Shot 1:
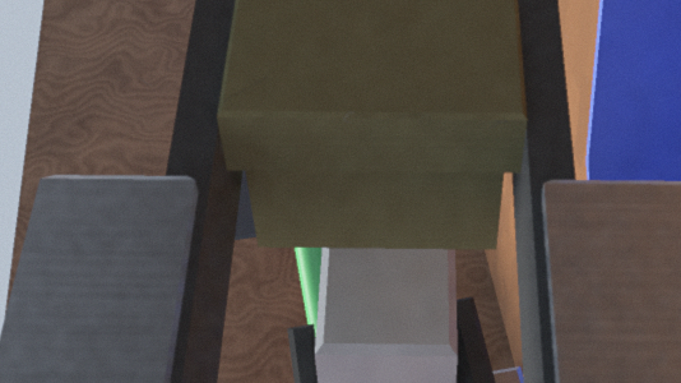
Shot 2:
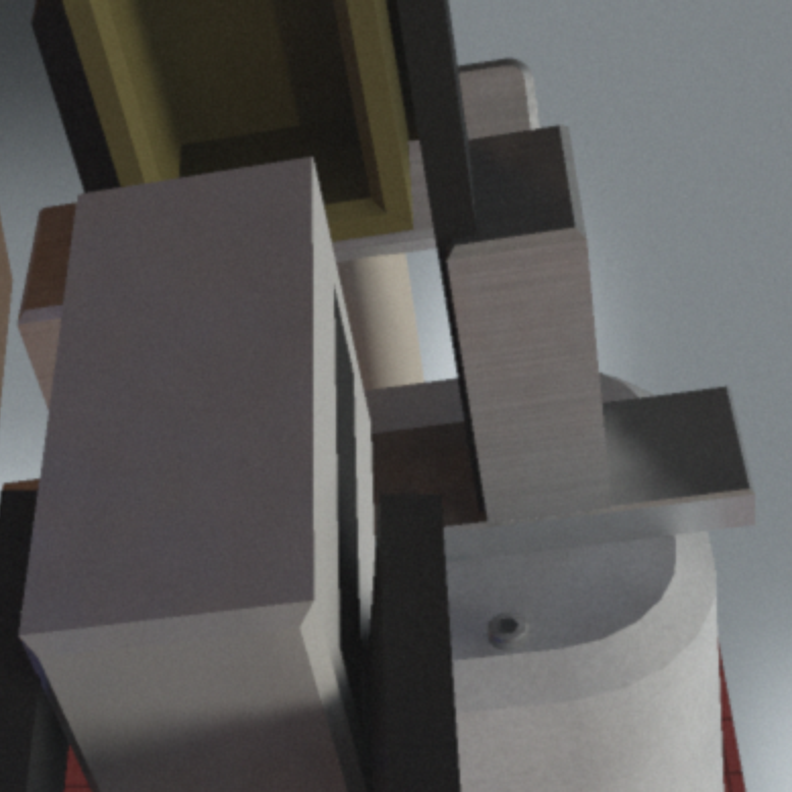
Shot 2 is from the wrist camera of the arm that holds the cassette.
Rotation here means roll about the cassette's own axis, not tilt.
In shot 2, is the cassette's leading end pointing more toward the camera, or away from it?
Away
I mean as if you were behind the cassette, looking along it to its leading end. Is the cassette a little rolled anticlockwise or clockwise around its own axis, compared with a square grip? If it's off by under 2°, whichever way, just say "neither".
Anticlockwise
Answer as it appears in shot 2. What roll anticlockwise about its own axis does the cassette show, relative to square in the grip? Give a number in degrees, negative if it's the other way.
+12
